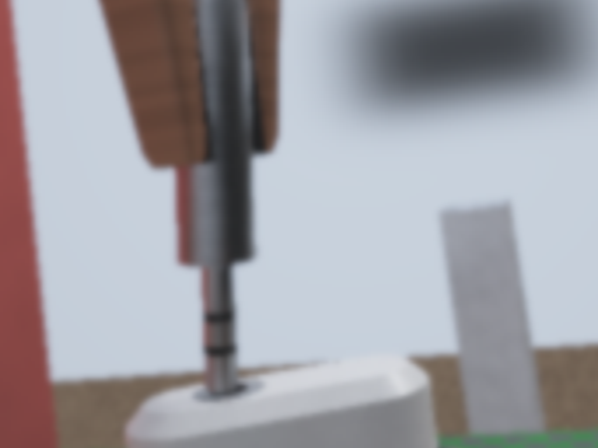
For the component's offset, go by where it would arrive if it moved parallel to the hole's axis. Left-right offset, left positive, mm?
1 mm
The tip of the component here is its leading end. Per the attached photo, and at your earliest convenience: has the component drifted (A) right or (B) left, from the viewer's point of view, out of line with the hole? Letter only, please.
B
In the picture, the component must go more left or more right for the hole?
More right
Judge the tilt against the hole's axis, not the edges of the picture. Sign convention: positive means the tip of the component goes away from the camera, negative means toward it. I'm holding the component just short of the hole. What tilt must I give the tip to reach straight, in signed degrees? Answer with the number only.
-4
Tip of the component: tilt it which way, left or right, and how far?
4° to the right
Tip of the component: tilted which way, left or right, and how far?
4° to the left
